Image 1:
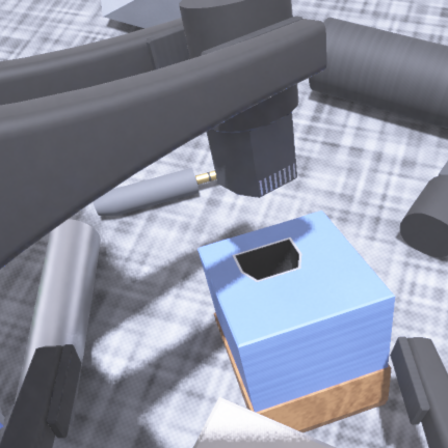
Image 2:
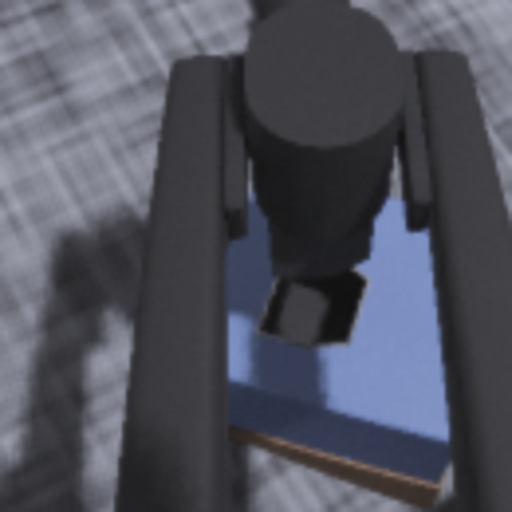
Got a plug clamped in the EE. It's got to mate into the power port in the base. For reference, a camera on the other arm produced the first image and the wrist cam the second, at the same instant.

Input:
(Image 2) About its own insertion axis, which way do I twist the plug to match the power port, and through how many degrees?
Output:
Clockwise, through 20.0 degrees.
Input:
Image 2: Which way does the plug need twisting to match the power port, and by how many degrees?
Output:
Clockwise, 20.0°
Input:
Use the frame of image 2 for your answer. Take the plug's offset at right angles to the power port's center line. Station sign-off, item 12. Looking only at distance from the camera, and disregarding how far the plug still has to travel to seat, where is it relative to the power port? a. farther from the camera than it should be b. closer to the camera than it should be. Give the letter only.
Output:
a
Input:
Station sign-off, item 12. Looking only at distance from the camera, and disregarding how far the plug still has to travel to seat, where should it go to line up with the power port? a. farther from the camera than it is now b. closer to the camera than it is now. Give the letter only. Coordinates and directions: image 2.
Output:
b
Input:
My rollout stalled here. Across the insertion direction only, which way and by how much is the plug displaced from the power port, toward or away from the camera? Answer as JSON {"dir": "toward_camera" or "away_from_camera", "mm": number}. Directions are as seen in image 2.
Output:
{"dir": "away_from_camera", "mm": 0.7}
